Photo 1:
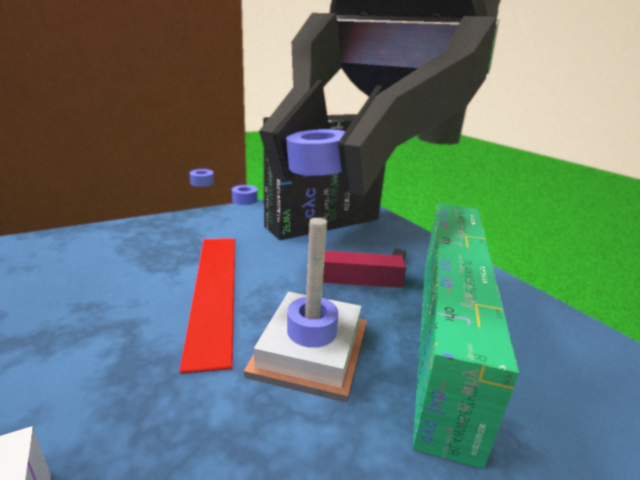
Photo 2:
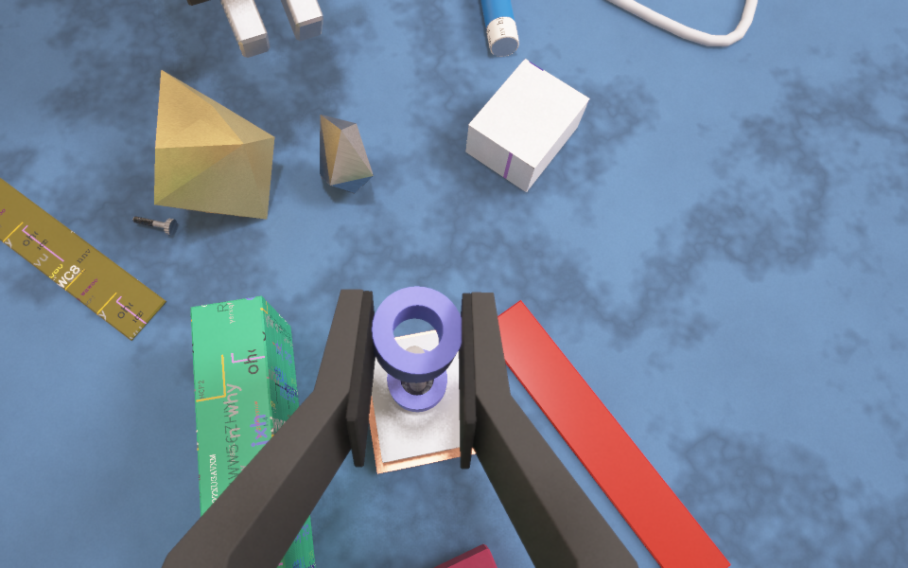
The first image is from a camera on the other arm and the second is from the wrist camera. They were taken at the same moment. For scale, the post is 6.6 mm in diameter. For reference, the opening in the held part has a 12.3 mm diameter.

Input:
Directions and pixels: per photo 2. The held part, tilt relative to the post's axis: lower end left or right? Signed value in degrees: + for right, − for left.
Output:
-5

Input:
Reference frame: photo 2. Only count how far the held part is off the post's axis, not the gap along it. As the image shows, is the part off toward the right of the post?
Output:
Yes

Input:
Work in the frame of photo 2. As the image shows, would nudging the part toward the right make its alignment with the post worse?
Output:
Yes

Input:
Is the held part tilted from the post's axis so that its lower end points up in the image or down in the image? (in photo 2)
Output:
down

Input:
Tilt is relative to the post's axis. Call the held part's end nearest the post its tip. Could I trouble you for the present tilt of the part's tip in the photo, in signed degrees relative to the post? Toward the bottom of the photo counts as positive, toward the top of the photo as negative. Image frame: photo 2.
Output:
+4°
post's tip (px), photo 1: (318, 221)
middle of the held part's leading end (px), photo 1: (319, 166)
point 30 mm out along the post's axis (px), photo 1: (322, 142)
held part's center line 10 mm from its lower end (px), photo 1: (318, 138)
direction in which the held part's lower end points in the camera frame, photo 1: [0.05, 0.89, 0.45]
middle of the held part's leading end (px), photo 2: (415, 341)
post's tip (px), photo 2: (414, 356)
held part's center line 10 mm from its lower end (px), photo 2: (417, 330)
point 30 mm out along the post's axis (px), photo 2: (411, 333)
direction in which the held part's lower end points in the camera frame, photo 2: [-0.11, 0.36, 0.93]
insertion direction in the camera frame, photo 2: [-0.02, 0.31, 0.95]
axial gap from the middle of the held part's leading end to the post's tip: 21 mm
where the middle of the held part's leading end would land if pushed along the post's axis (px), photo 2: (416, 356)
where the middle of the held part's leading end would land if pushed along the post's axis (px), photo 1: (316, 220)

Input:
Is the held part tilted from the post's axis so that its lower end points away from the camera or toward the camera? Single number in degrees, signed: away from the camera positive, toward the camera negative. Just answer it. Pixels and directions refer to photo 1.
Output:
1
